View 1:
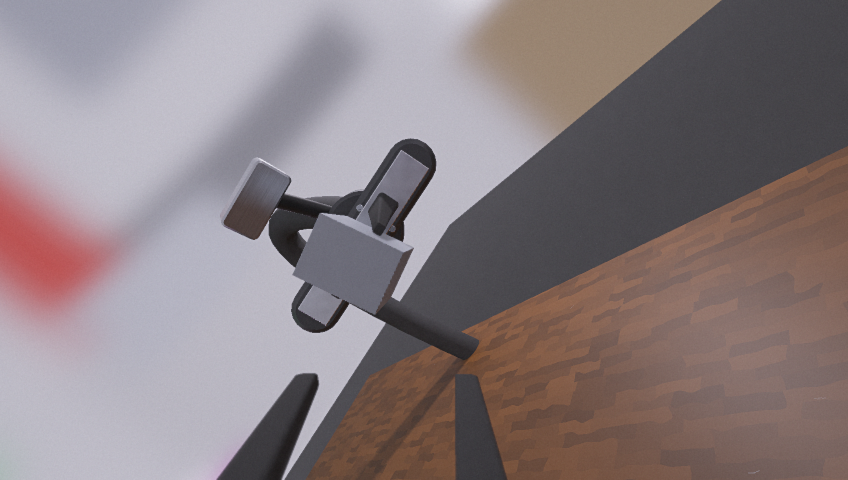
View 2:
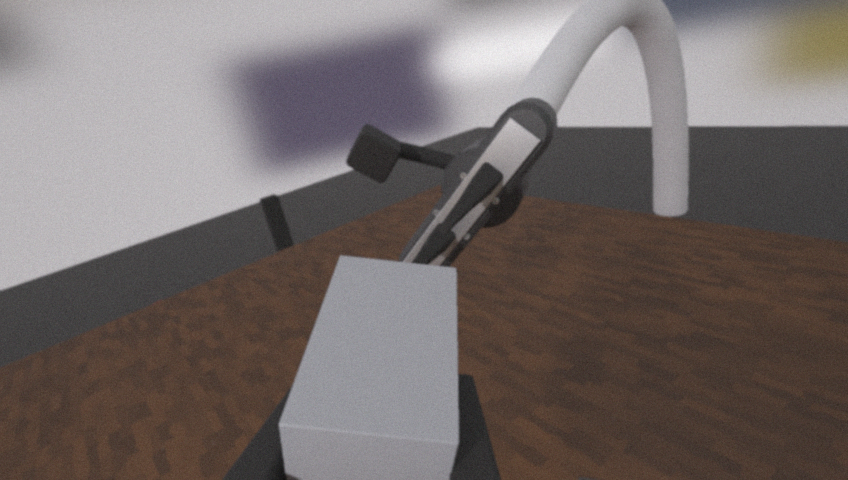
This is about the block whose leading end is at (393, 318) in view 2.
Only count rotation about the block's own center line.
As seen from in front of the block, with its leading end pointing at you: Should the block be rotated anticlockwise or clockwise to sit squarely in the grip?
Clockwise

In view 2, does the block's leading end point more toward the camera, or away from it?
Away

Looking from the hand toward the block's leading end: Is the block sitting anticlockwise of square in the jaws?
No

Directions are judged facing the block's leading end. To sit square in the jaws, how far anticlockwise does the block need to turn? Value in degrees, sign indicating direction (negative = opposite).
-9

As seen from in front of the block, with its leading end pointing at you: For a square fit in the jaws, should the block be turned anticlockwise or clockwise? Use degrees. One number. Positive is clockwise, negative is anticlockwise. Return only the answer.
9
